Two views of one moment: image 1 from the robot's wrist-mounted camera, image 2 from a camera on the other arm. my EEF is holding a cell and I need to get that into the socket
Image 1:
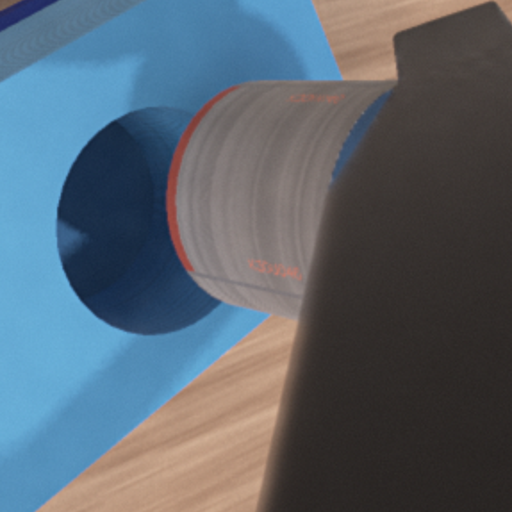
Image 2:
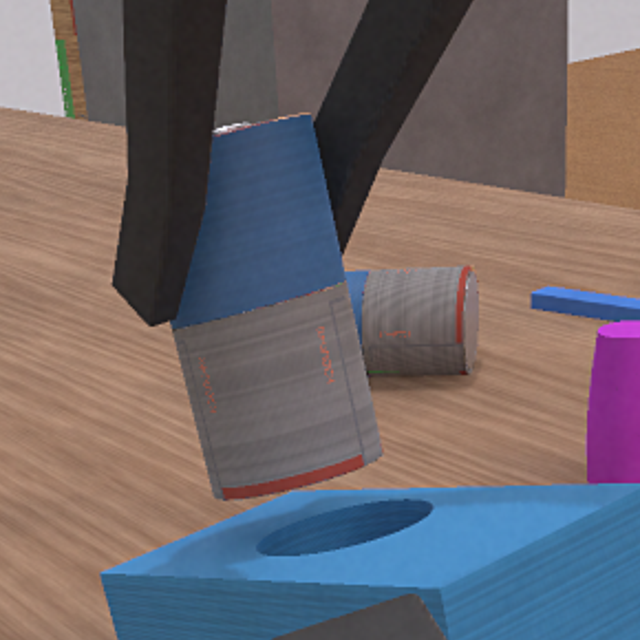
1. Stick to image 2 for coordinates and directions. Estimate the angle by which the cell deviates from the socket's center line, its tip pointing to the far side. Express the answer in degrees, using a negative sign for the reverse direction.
-2

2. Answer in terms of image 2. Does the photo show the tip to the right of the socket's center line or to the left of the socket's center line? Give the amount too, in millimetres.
left, 6.3 mm

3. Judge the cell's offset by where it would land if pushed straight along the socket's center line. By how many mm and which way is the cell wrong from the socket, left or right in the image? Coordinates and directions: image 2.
6.3 mm left

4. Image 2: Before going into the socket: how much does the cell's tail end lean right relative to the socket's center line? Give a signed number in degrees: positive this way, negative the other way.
-1

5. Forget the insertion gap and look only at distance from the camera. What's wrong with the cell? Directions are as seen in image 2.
Too far from the camera.

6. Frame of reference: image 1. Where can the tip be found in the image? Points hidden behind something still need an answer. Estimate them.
(260, 194)

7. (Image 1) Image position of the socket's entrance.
(162, 221)

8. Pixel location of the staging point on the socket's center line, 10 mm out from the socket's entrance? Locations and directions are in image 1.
(200, 228)

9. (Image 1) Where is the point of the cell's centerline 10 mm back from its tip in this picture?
(305, 199)

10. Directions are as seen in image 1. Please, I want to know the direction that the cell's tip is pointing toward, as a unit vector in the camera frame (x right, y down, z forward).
[-0.68, -0.09, 0.72]

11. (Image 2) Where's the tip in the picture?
(298, 476)

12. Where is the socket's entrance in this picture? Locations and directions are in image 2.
(343, 527)

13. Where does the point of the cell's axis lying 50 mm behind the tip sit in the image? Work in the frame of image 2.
(234, 203)

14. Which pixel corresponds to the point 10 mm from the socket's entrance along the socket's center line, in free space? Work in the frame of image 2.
(332, 474)

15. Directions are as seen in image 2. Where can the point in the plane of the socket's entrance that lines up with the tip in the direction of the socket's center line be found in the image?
(308, 524)

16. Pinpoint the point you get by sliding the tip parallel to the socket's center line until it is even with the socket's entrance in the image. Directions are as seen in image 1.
(223, 189)

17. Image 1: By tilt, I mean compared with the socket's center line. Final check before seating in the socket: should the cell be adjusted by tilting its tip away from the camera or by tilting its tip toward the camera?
It should be adjusted by tilting its tip 2° away from the camera.

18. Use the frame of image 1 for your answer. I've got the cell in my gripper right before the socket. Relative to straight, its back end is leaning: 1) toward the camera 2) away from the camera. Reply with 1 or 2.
2
